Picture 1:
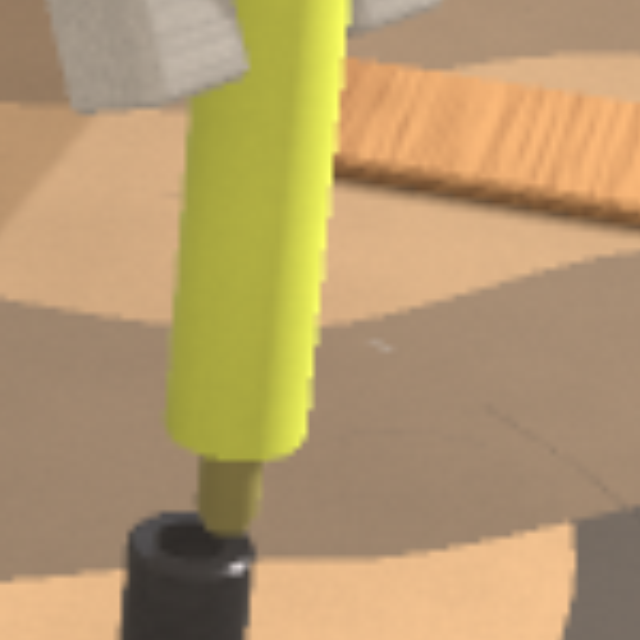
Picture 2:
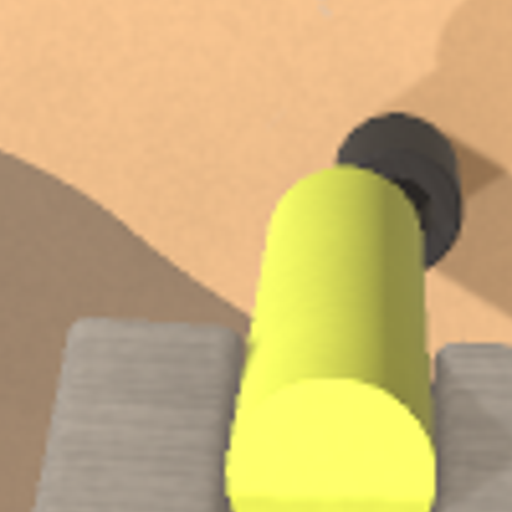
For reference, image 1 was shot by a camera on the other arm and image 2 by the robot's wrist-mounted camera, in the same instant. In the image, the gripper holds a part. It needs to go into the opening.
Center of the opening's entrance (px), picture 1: (191, 540)
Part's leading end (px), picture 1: (226, 524)
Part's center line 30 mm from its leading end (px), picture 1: (260, 144)
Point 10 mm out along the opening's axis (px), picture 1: (202, 417)
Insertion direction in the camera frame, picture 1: [-0.03, 0.89, 0.46]
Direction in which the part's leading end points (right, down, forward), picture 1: [-0.03, 0.89, 0.46]
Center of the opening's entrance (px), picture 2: (396, 214)
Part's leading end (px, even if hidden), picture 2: (346, 210)
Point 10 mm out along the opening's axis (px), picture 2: (397, 254)
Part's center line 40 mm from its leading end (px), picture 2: (335, 407)
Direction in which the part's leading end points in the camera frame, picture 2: [0.04, -0.32, 0.95]
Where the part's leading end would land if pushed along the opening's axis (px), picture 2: (346, 209)
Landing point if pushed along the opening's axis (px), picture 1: (226, 526)
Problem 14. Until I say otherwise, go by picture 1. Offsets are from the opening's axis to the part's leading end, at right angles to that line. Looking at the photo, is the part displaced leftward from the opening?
No
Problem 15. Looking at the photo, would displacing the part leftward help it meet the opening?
Yes
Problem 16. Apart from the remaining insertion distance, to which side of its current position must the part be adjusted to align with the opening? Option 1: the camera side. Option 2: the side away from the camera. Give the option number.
1
